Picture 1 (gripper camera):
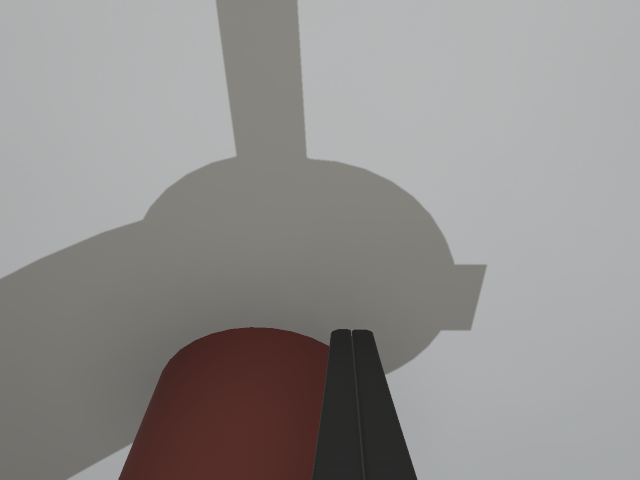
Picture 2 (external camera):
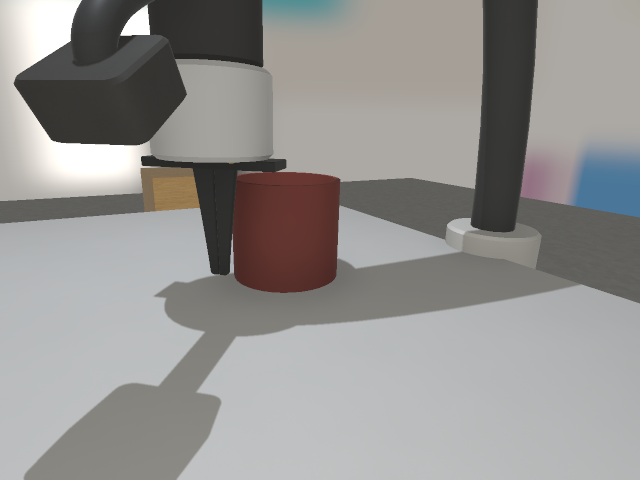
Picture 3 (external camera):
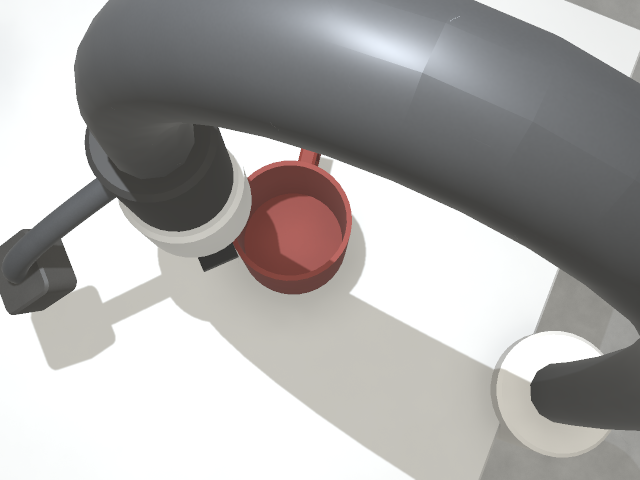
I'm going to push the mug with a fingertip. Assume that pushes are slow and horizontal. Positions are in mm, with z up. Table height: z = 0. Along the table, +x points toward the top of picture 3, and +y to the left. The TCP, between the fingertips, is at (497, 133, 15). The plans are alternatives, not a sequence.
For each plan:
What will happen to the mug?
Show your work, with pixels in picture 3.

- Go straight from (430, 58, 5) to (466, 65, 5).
Center of mass: (294, 225)
Path: (310, 318) to (301, 270)
The line of the push goes through the center of mass.
That leaves almost no lever to turn it.
Answer: It slides along with almost no turn.

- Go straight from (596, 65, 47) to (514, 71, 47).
Center of mass: (294, 225)
Path: (301, 89) to (293, 195)
Looking along the push, its line passes 2 mm right of the center of mass.
That leaves almost no lever to turn it.
Answer: It slides along with almost no turn.
